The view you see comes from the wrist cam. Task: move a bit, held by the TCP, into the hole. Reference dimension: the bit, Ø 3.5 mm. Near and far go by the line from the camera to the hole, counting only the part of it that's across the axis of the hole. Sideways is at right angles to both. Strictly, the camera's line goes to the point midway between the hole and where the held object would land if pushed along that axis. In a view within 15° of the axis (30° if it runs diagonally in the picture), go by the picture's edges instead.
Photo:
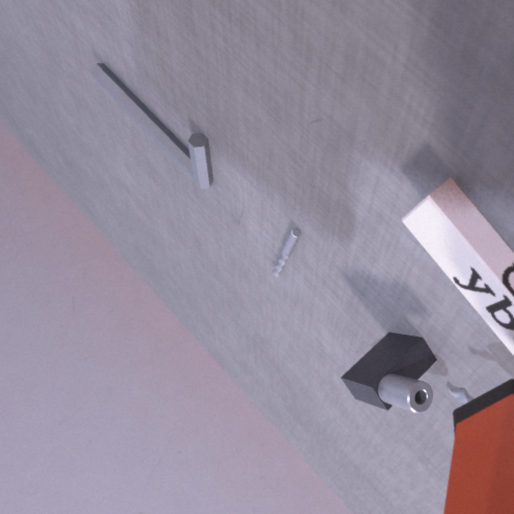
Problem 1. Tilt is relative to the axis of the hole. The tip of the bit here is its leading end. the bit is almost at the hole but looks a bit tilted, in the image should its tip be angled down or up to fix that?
its tip should be angled down.

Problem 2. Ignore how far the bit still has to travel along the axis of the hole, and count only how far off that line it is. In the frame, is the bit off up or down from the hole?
up

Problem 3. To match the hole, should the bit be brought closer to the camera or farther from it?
Farther
